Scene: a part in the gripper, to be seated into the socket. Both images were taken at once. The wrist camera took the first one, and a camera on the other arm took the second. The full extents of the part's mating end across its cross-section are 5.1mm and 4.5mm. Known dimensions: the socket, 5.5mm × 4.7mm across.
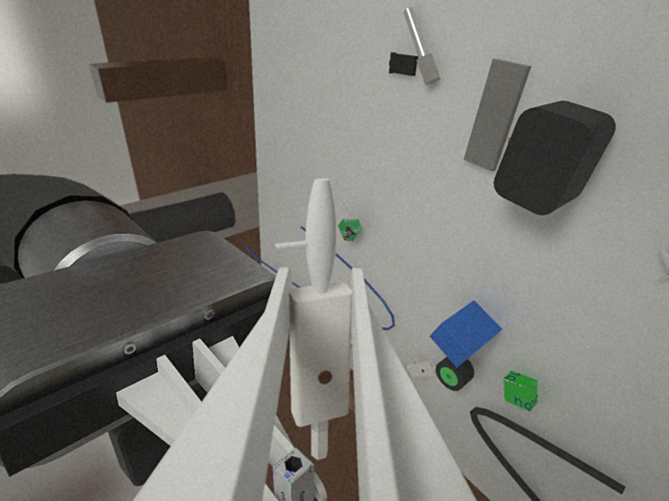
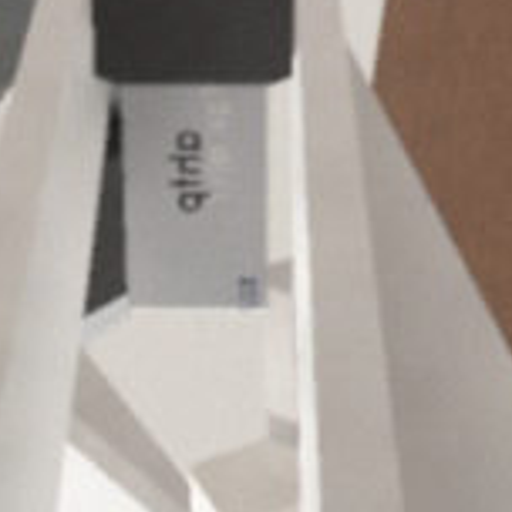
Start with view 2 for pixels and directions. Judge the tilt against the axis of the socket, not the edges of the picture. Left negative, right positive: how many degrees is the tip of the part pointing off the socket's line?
-2°
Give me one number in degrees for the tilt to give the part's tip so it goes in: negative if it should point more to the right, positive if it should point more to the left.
-2°
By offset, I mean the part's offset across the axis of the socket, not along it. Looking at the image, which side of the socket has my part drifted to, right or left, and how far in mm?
Right, 6 mm
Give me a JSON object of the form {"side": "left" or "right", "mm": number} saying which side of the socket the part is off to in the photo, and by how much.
{"side": "right", "mm": 6}
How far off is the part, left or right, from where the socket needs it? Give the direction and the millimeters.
6 mm right
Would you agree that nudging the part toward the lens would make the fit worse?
No
